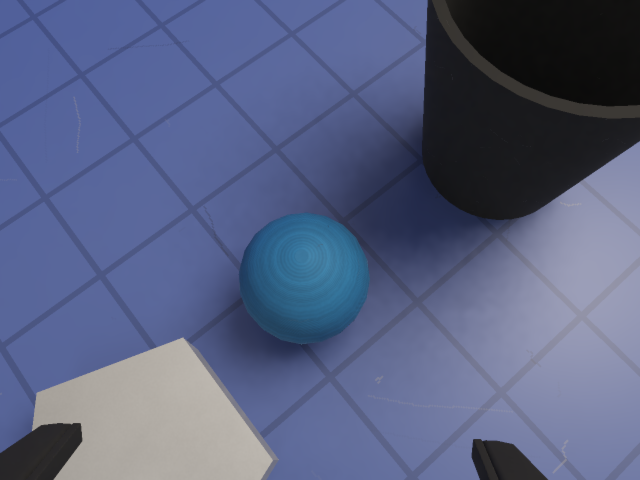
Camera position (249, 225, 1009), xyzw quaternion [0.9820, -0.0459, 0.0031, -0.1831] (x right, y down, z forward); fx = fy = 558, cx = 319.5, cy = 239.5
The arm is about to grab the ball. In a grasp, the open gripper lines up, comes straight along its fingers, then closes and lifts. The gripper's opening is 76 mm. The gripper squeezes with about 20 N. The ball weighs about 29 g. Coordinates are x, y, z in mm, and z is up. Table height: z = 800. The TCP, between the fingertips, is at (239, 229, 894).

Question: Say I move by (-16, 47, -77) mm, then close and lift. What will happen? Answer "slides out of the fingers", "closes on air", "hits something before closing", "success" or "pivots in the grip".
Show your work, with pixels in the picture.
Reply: Open fingertips: (135, 305) and (349, 312)
Their height above the table: 17 mm
Way in: a finger hits the ball at (350, 318).
Answer: hits something before closing

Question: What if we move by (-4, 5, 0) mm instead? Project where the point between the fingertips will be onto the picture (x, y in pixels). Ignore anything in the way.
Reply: (252, 412)
